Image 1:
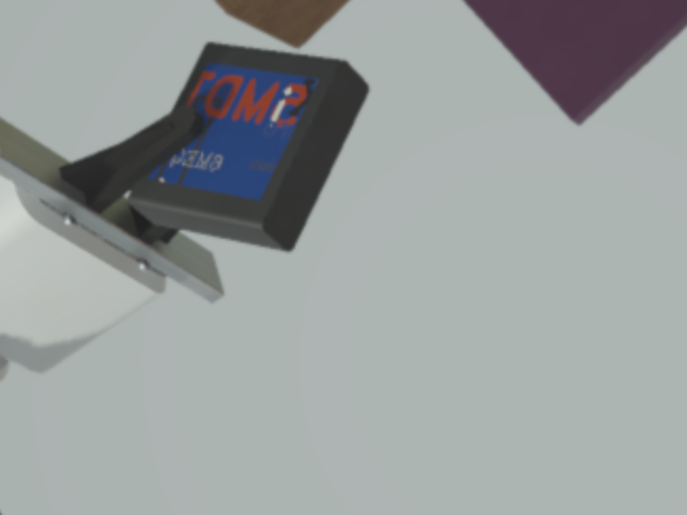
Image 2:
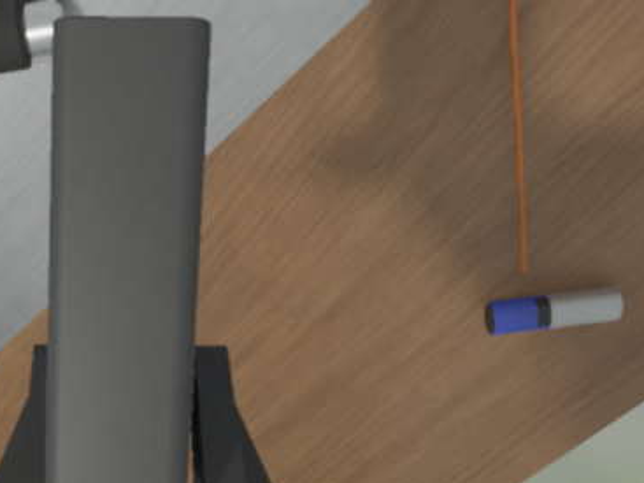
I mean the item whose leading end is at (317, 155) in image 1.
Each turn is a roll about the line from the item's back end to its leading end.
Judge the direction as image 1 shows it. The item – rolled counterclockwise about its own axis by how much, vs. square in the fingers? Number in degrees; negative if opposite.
-5

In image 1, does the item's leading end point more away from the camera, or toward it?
Toward
